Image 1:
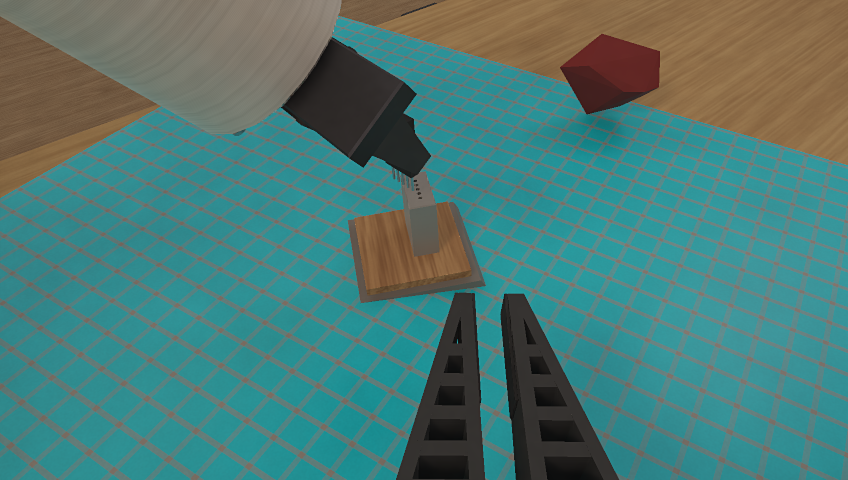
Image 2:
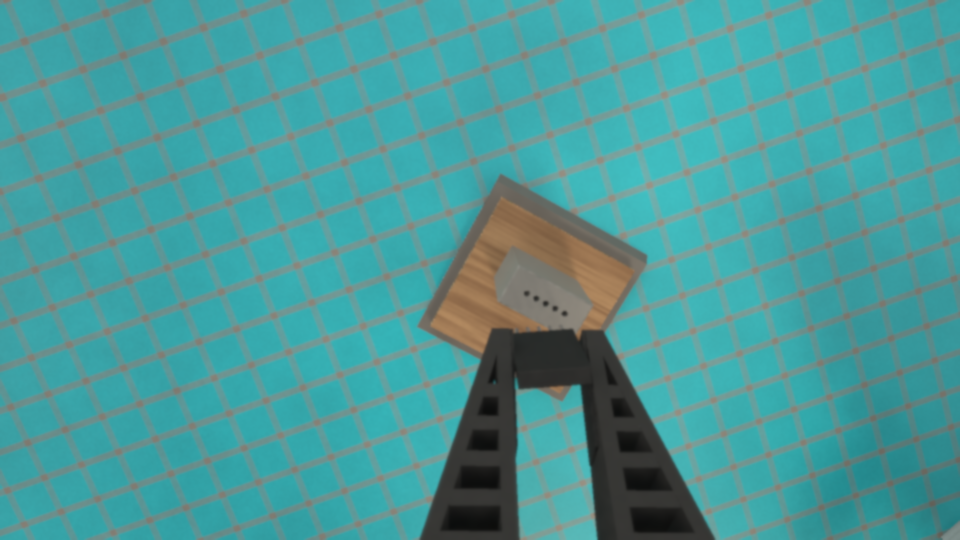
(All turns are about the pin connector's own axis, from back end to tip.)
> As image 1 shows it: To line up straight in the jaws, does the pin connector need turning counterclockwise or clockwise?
Clockwise
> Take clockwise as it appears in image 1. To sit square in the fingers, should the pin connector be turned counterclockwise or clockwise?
Clockwise
